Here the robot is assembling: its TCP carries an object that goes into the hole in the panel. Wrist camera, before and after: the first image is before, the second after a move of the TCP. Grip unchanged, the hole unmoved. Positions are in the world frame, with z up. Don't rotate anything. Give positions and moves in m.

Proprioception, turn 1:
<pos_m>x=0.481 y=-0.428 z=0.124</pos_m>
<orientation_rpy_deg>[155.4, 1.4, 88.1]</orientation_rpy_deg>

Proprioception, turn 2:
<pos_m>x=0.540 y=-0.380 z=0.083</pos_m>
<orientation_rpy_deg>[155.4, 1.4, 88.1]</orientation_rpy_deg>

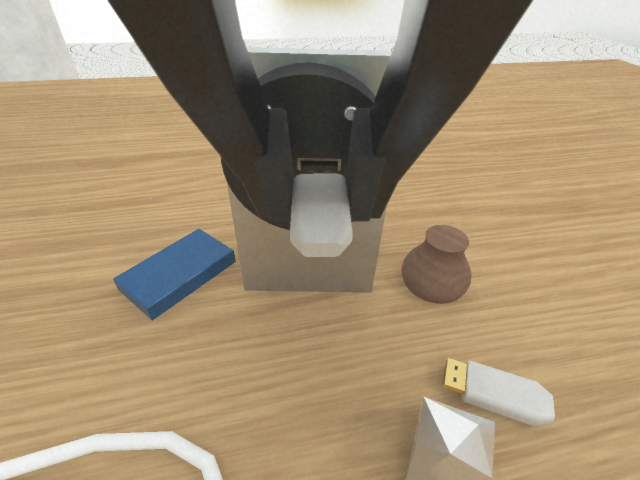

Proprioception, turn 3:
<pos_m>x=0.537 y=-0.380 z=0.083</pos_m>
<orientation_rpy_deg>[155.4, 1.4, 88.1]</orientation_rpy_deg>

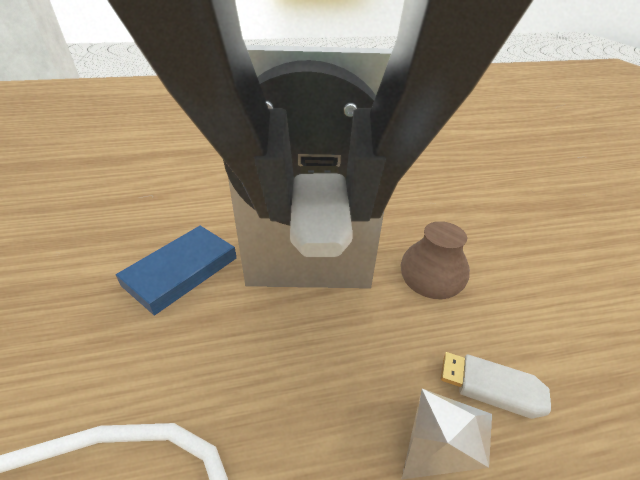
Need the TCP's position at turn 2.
x=0.540 y=-0.380 z=0.083
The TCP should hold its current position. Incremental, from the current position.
x=0.000 y=0.000 z=0.000
